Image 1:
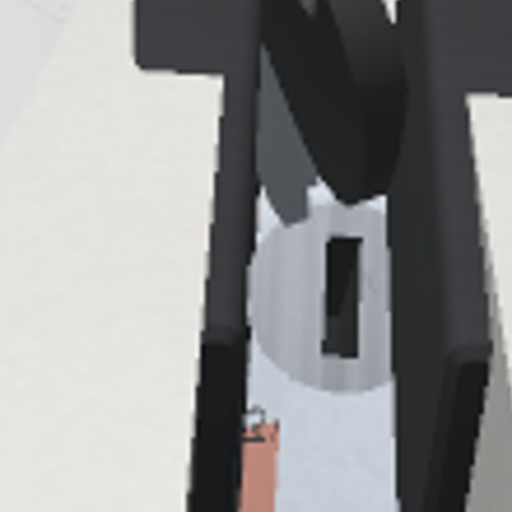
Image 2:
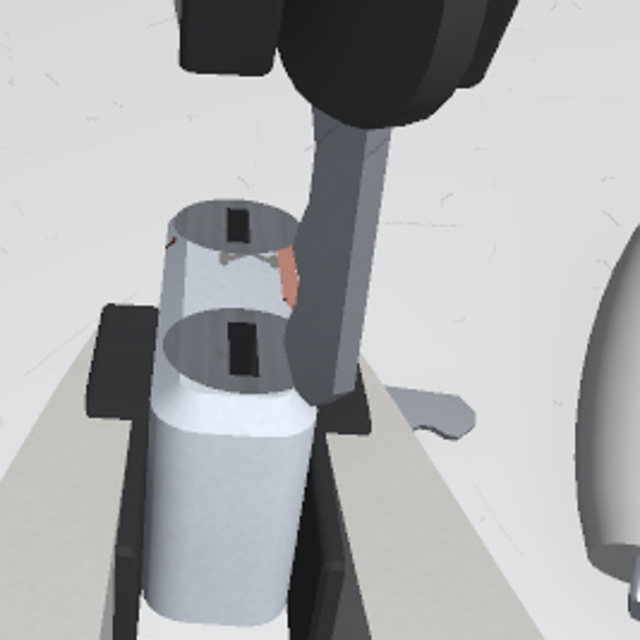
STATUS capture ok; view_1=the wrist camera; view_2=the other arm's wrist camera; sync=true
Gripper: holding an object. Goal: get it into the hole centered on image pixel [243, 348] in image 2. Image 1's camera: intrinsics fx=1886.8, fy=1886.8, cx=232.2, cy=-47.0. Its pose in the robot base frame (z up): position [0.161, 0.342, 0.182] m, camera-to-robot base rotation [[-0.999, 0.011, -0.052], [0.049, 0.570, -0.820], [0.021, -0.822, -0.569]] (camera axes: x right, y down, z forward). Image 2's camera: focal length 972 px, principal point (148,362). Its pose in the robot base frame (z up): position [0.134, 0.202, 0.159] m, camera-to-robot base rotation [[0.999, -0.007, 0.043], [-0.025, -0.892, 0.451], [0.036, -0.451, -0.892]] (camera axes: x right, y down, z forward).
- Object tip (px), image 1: (274,184)
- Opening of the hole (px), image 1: (342,296)
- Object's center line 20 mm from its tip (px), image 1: (295,97)
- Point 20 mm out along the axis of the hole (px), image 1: (365,215)
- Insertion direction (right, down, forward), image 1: [-0.02, 0.42, 0.91]
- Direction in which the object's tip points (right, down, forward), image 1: [-0.05, 0.40, 0.92]
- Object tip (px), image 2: (313,396)
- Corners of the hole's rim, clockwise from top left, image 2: (227,321), (256,323), (259,377), (228,375)
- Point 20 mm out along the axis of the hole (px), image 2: (266,132)
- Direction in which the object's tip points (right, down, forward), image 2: [-0.01, 0.85, 0.52]
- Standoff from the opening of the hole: 0.7 mm
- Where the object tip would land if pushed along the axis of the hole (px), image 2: (312,403)
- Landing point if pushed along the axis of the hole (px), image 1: (274,187)

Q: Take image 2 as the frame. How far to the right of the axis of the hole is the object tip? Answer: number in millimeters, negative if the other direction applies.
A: +6.4

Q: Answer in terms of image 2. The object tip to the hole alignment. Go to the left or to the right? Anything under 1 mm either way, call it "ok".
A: Left

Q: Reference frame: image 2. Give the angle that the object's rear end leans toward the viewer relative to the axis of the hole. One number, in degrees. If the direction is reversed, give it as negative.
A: -1

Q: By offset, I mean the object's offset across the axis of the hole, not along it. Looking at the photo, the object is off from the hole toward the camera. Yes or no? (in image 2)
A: Yes

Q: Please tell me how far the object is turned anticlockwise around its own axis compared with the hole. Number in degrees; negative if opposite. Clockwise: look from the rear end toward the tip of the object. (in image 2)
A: +24

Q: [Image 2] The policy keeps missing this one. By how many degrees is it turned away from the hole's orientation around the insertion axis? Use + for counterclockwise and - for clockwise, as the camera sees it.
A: 24°

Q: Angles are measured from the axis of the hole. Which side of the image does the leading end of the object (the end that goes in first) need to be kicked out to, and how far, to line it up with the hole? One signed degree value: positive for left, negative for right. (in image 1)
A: -2°

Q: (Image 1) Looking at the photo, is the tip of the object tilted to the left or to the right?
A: To the left.
